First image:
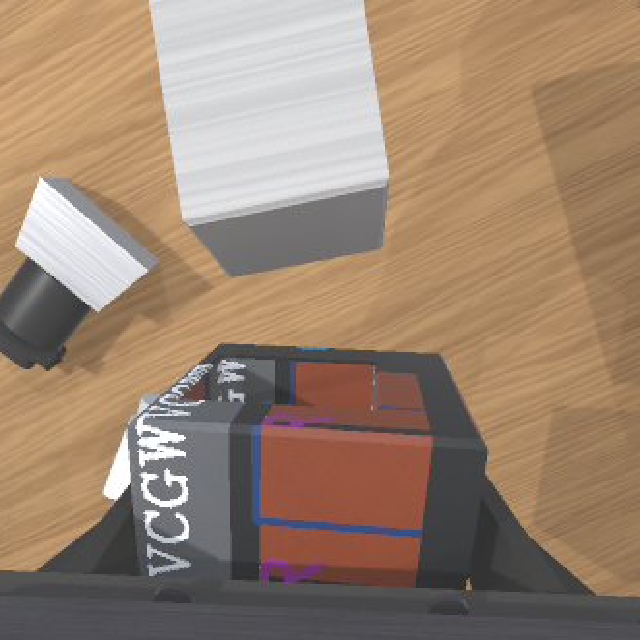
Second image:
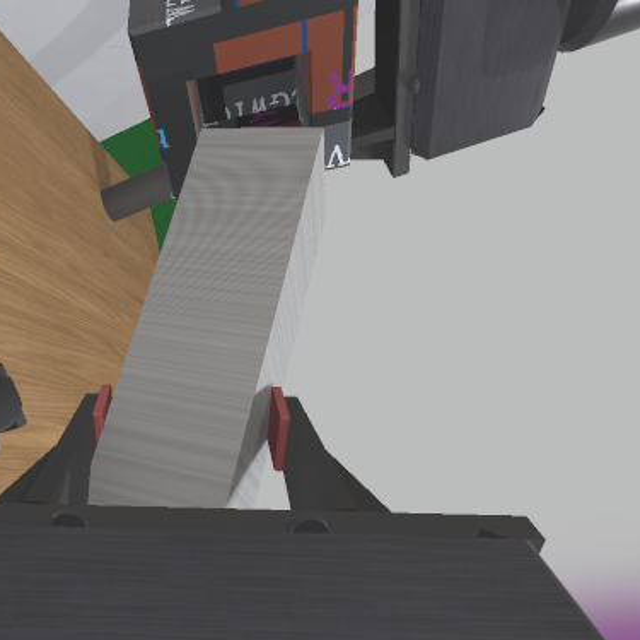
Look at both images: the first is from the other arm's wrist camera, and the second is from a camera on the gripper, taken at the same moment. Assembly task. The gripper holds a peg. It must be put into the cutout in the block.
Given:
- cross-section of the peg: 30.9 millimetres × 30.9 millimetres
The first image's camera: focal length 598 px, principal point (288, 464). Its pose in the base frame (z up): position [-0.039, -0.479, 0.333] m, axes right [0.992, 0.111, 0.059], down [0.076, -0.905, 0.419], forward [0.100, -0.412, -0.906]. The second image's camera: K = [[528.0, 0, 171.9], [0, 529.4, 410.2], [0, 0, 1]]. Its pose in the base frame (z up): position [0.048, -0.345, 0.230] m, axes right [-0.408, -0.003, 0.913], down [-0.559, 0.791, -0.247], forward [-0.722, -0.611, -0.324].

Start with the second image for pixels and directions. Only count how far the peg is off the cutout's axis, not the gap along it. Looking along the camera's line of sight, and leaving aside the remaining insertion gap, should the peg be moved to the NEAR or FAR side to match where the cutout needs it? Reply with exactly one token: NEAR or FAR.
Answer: FAR

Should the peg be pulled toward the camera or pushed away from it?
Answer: pushed

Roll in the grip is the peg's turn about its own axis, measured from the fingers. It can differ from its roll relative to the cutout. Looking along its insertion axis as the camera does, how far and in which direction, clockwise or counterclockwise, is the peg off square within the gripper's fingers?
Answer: It's 15° counterclockwise off square in the fingers.

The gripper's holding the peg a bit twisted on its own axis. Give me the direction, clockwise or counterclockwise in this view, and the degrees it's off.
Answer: Counterclockwise, 15°

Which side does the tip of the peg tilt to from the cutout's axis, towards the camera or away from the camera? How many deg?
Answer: towards, 12°

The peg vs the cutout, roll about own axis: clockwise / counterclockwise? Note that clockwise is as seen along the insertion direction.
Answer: counterclockwise

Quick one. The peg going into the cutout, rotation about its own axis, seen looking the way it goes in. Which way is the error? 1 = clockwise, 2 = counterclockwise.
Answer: 2

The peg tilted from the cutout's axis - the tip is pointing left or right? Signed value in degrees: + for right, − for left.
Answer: +21

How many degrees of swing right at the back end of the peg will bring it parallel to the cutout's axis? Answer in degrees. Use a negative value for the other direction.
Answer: +21

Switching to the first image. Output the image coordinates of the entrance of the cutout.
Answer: (287, 377)

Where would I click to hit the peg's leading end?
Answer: (296, 239)

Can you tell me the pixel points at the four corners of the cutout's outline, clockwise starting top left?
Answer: (177, 397), (222, 354), (375, 362), (376, 409)

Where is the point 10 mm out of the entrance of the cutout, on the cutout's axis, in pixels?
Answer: (288, 325)

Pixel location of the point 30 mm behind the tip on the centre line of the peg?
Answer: (269, 64)

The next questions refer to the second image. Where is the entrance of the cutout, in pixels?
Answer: (253, 126)

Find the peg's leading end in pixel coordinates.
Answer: (268, 171)

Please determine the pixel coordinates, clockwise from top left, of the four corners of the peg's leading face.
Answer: (205, 128), (321, 127), (323, 209), (227, 205)

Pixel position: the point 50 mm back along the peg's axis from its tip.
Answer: (222, 333)

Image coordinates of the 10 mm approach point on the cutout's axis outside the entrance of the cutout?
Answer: (256, 145)

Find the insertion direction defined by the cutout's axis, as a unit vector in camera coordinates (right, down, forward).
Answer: [0.00, -0.84, 0.53]

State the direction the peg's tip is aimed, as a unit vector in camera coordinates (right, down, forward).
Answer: [0.28, -0.93, 0.25]

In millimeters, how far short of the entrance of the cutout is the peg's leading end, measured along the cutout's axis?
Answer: 25.0 mm

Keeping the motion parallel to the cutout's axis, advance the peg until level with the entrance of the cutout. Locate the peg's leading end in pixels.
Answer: (259, 120)

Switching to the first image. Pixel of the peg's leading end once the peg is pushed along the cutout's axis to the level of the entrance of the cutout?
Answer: (292, 380)

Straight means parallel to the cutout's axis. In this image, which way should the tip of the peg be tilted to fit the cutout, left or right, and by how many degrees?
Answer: Left, 10 degrees

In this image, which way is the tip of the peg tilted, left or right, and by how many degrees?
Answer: Right, 10 degrees
